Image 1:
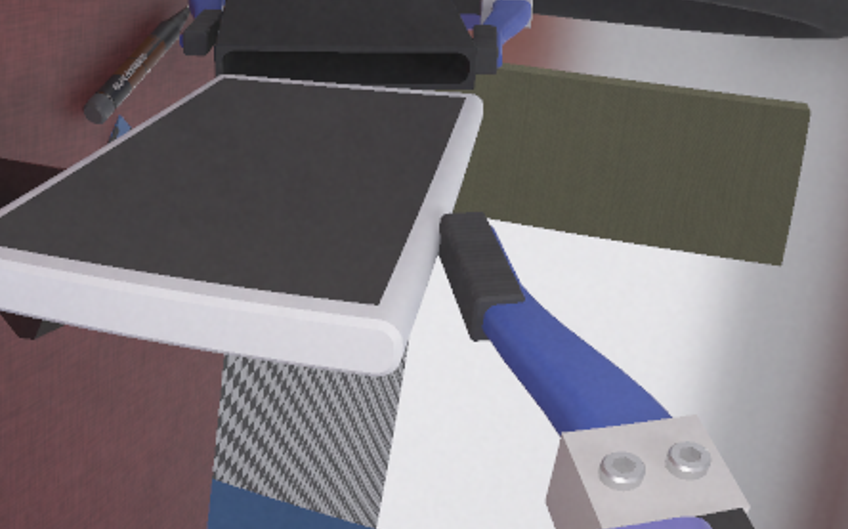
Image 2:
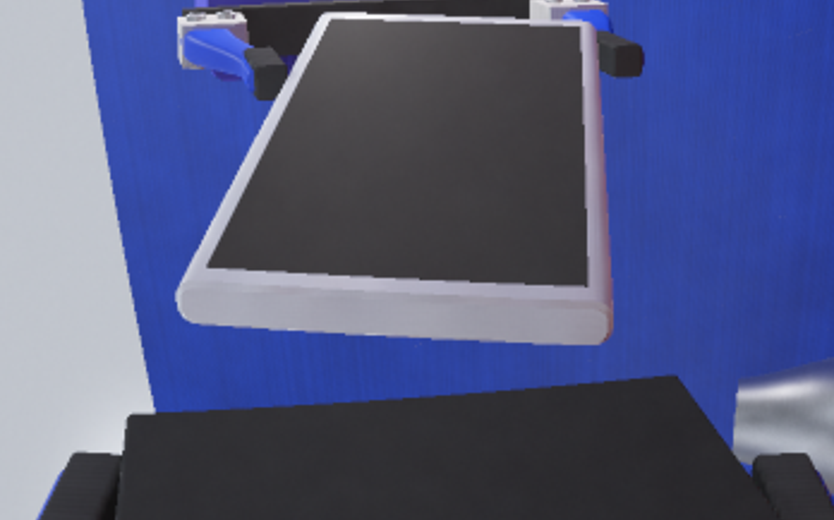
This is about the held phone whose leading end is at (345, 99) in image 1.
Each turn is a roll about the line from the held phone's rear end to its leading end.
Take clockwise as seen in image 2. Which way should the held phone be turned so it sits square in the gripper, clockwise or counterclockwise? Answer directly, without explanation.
Clockwise
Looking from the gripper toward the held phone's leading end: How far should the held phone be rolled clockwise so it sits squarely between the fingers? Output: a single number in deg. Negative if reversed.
-2
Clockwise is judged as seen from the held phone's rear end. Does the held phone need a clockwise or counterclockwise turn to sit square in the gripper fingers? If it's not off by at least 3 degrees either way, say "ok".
ok
